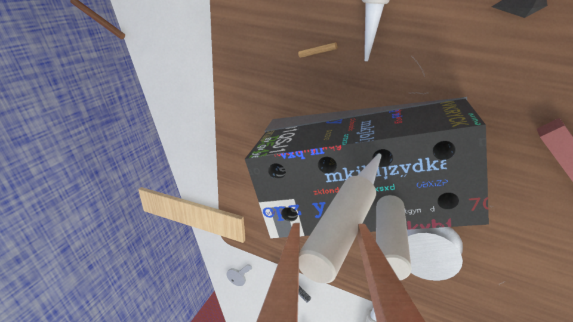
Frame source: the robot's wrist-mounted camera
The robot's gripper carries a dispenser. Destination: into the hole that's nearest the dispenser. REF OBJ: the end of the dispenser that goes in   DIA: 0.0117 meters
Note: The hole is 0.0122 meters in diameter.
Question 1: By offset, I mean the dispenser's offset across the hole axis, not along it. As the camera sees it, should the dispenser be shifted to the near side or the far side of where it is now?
the far side

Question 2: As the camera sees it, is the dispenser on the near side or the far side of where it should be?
the near side

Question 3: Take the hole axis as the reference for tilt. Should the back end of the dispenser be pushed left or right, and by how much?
Right, 15°

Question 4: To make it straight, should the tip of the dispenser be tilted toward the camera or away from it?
The tip should be tilted 4° away from the camera.

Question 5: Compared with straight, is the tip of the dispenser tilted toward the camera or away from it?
The tip is tilted 4° toward the camera.

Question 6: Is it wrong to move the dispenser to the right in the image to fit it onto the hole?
No
